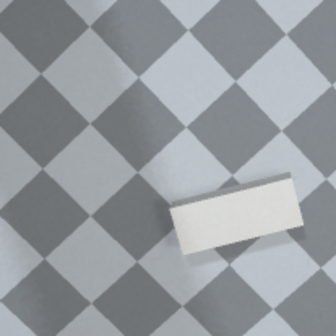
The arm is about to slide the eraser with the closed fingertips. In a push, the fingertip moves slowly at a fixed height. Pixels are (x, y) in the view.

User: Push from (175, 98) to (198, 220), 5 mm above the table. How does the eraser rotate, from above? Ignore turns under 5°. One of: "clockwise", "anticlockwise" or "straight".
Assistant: anticlockwise
